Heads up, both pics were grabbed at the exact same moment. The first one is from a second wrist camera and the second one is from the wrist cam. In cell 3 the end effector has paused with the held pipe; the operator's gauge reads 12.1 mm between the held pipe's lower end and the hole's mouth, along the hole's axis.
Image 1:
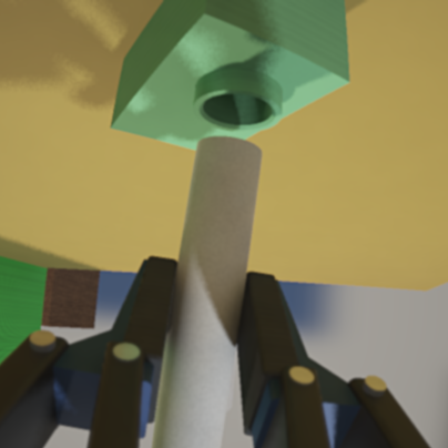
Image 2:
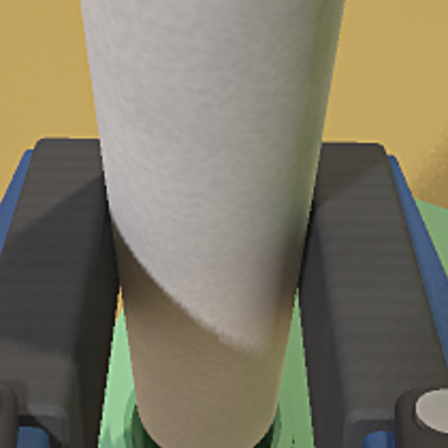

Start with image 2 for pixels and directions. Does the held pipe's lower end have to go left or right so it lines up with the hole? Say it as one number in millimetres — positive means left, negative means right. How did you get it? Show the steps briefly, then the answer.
Leading end at (207, 394), hole at (202, 422)
Gap along the axis ≈ 12.1 mm
Pushed straight in, it lands at (211, 422)
Its miss has a component of 9.5 px right
Scale that way ≈ 7.22 px/mm
Offset = 9.5 / 7.22 = 1.3 mm
Answer: 1.3
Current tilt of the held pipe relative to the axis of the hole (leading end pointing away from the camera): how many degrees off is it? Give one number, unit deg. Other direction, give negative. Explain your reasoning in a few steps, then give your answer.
Leading end at (207, 394)
50 mm back along its center line: (209, 202)
If it were straight, that would be at (179, 215)
The difference has a component of 8.2 px away from the camera
At about 9.63 px/mm, that's 8.2 / 9.63 = 0.9 mm
Its tail end leans asin(0.9 / 50) = 1° that way, so its leading end points toward the camera
Answer: -1
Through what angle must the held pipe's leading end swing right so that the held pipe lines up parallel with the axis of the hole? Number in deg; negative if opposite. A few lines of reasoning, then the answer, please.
Leading end at (207, 394)
50 mm back along its center line: (209, 202)
If it were straight, that would be at (179, 215)
The difference has a component of 32.2 px right
At about 10.92 px/mm, that's 32.2 / 10.92 = 2.9 mm
Its tail end leans asin(2.9 / 50) = 3° that way, so its leading end points left
Answer: 3
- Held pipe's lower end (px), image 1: (229, 149)
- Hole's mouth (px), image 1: (237, 112)
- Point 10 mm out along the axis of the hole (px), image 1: (234, 143)
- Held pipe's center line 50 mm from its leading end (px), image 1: (203, 329)
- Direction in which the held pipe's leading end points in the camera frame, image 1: [0.14, -0.99, 0.04]
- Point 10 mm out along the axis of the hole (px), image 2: (197, 399)
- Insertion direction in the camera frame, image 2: [0.04, 0.45, 0.89]
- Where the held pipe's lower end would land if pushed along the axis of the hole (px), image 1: (232, 112)
